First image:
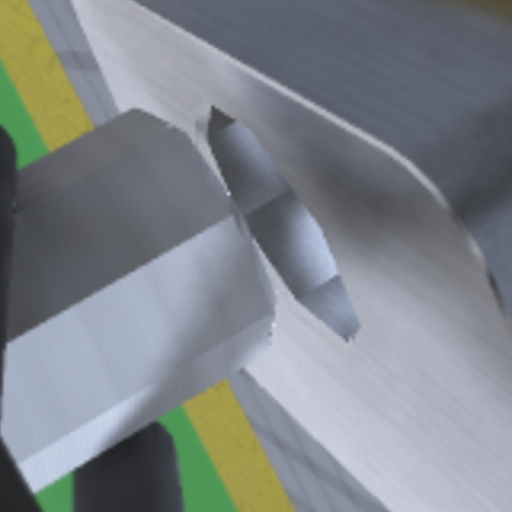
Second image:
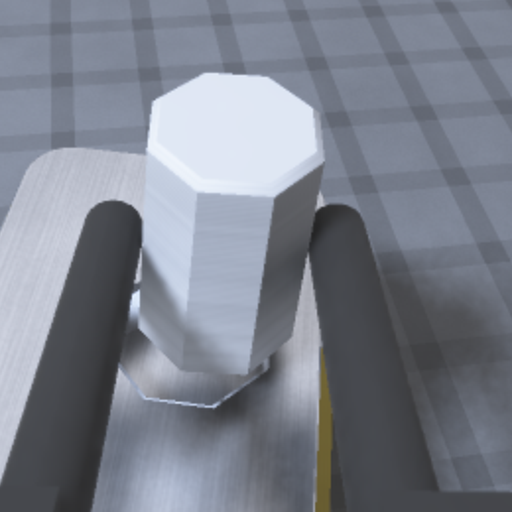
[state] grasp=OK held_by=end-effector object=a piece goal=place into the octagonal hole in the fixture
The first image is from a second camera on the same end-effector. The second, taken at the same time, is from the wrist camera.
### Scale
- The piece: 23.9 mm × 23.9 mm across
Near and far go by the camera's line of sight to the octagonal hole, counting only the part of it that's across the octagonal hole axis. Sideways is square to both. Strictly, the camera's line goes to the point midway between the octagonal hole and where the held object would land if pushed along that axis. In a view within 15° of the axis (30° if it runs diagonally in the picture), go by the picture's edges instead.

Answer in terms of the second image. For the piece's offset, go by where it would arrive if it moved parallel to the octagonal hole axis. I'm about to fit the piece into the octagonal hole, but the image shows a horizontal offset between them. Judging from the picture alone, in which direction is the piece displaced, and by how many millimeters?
Right, 3.8 mm.

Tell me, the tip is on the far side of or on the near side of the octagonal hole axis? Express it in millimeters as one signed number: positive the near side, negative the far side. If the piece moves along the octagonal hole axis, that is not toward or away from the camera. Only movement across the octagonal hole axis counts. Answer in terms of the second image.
0.2

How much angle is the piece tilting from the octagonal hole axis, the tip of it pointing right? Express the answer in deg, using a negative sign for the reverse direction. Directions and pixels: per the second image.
-2

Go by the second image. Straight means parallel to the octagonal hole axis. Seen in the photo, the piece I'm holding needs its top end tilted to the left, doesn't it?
Yes
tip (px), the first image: (210, 221)
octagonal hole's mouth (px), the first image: (271, 225)
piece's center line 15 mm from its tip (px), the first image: (74, 299)
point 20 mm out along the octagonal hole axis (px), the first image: (96, 334)
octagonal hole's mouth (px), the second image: (191, 330)
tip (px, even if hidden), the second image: (215, 310)
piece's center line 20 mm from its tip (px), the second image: (225, 224)
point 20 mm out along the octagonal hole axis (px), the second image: (194, 246)
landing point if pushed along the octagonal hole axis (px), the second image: (214, 332)
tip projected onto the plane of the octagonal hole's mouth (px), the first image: (257, 192)

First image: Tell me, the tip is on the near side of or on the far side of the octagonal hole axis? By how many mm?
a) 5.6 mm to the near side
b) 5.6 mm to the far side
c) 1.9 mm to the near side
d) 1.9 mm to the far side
c

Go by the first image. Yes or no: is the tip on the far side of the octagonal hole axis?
no

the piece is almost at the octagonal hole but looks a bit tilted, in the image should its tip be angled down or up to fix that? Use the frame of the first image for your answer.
its tip should be angled up.
